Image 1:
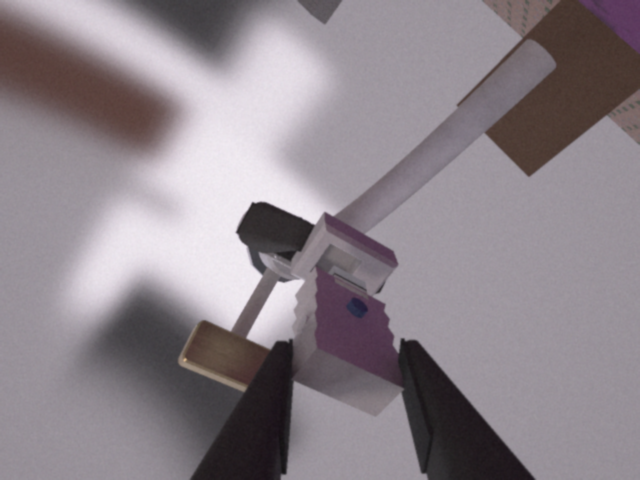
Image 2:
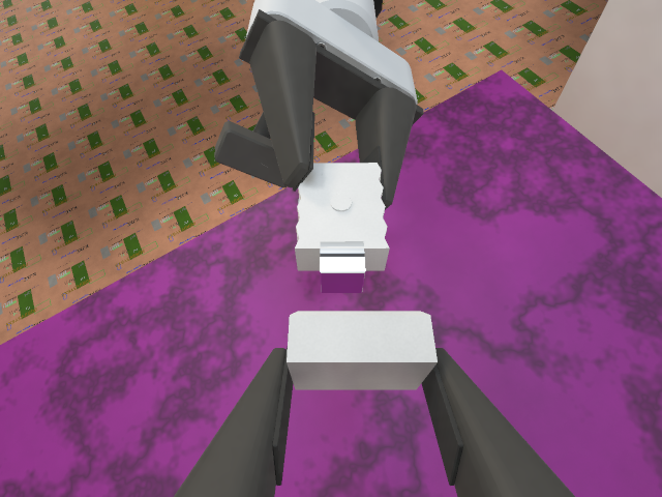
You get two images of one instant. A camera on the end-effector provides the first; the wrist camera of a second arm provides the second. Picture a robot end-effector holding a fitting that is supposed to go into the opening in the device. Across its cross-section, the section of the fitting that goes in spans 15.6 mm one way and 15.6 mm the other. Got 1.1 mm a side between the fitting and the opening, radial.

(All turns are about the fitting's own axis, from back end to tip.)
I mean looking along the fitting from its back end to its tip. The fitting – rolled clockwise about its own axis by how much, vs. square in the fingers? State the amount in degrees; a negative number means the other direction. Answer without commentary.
32
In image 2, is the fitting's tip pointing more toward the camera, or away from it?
toward
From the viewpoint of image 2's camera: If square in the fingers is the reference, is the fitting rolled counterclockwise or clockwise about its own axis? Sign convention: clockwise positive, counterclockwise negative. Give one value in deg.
-32
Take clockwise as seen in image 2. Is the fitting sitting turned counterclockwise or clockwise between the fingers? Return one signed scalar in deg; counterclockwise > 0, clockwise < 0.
32
